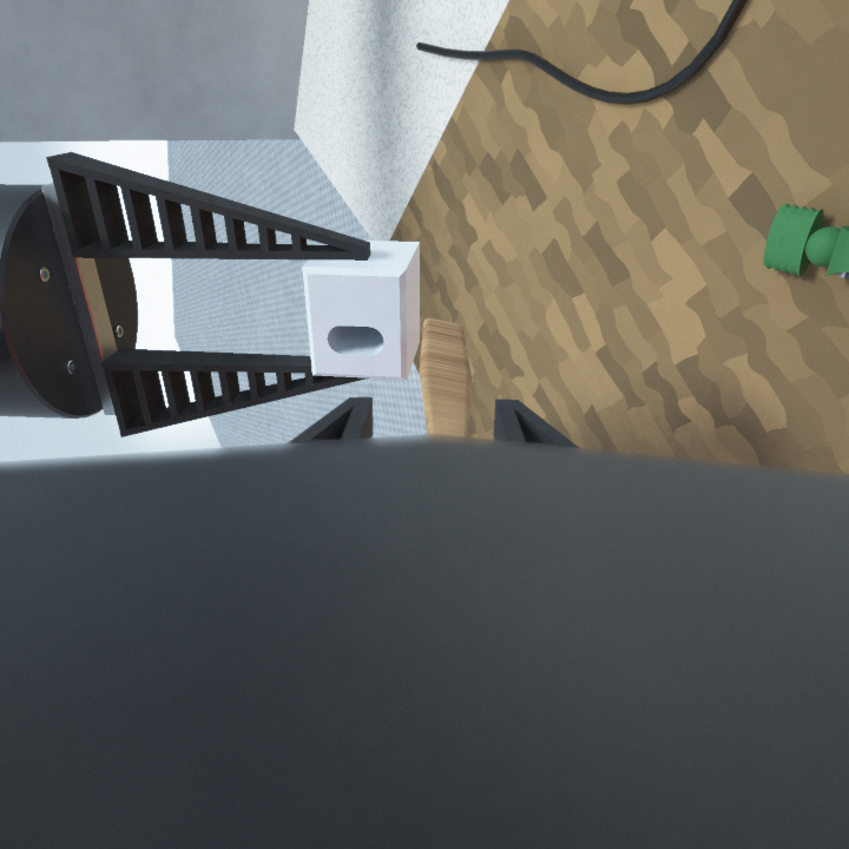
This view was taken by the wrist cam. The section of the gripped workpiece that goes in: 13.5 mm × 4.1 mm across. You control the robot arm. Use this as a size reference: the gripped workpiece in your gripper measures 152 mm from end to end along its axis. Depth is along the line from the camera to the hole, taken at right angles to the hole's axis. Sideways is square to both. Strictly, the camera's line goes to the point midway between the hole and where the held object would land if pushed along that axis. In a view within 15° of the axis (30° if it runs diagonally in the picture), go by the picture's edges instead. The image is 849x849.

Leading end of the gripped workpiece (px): (443, 324)
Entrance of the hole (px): (355, 340)
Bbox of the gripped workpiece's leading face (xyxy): [431, 319, 455, 329]
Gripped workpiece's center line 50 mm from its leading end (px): (445, 367)
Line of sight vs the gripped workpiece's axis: 13 degrees
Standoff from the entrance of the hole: 0.2 cm
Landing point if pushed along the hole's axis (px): (444, 321)
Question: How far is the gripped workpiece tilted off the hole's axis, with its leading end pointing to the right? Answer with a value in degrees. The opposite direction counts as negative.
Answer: -2
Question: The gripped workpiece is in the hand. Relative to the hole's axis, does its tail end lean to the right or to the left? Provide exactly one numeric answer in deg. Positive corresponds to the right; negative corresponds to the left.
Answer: 2
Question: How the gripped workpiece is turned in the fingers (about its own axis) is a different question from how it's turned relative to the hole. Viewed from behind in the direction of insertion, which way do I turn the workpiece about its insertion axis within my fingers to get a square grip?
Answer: Anticlockwise
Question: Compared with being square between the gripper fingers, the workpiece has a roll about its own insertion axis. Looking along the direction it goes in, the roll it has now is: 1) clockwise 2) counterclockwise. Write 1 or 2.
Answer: 1
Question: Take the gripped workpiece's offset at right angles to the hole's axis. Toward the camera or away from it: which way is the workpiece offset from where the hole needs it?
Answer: Toward
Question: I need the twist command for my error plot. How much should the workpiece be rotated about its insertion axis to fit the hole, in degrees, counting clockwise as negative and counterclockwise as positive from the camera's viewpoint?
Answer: 11°
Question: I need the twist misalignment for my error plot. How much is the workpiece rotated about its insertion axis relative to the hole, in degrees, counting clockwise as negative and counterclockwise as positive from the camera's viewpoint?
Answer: -11°
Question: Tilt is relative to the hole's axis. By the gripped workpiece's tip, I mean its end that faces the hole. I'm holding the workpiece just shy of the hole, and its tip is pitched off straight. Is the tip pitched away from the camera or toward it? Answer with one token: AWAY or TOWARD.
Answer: AWAY
